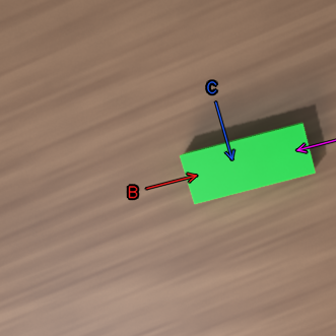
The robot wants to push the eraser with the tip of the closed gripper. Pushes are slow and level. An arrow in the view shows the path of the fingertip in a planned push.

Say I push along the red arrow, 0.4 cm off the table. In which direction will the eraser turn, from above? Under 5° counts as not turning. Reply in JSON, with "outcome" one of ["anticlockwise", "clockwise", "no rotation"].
{"outcome": "no rotation"}
